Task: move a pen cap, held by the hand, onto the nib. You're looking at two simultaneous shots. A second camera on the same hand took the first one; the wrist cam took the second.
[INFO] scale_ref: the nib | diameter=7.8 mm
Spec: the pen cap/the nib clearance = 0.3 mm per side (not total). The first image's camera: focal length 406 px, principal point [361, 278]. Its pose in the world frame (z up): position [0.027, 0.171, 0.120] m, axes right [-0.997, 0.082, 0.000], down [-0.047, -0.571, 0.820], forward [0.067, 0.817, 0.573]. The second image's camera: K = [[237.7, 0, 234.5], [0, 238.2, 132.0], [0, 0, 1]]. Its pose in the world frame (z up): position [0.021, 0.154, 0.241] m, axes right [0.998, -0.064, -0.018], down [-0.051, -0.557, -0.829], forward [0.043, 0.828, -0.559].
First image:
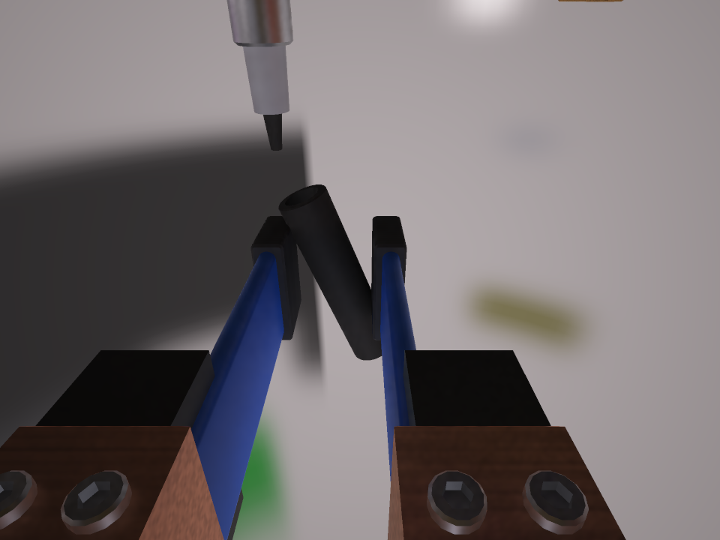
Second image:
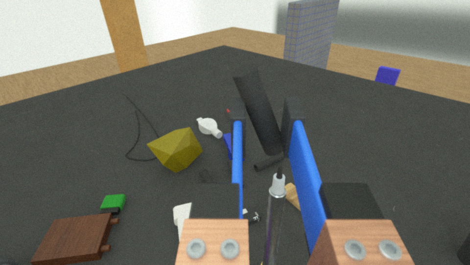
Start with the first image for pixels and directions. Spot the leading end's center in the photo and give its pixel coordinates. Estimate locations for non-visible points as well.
[301, 196]

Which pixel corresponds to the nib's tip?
[276, 149]

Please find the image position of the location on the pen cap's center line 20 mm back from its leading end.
[334, 265]

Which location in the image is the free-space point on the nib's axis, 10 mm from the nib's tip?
[281, 193]

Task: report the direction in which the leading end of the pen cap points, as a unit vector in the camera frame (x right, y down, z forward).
[-0.35, -0.79, -0.51]

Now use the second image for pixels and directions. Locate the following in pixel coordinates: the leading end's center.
[274, 148]

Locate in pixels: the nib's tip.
[280, 167]

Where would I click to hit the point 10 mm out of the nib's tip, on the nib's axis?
[282, 153]

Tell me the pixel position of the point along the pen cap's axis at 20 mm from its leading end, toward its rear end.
[263, 120]

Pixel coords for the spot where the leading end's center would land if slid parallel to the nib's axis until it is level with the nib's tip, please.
[273, 164]

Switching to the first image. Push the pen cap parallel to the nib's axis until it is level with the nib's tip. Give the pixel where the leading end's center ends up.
[297, 145]

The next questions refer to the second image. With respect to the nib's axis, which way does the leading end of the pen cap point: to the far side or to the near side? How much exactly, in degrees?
6 degrees to the far side

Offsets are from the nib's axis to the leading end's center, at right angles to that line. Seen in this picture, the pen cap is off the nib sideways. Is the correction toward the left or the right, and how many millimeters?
Toward the right, 4.4 mm

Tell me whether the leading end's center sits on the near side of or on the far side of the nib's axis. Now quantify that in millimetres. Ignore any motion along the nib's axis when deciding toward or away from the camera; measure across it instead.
1.7 mm to the far side

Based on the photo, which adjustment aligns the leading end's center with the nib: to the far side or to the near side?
Near side

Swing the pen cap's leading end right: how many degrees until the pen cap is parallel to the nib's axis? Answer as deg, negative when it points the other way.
-20
